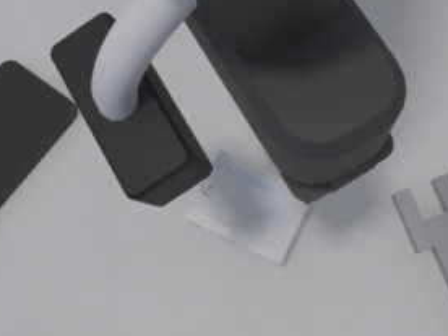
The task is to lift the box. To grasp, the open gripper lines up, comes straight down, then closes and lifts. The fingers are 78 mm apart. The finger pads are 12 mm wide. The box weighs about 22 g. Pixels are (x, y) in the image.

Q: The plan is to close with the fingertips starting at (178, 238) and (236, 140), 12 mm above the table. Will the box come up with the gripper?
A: Yes
